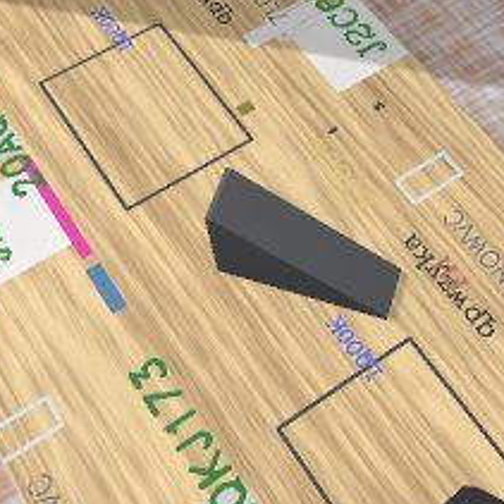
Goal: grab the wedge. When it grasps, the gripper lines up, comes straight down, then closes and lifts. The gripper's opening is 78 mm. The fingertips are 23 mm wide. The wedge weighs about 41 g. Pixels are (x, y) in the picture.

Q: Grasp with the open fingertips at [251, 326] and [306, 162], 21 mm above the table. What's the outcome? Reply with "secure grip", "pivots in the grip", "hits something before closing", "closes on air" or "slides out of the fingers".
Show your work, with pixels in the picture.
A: Way in: clear.
The fingers overlap it by 19 mm from their tips.
Width at the pads: 23 mm
Once gripped, the pads press on it head-on.
Weight: about 41 g
Center of mass: [284, 247], 3 mm horizontally from the middle of where it's gripped
The pads can hold that.
Answer: secure grip
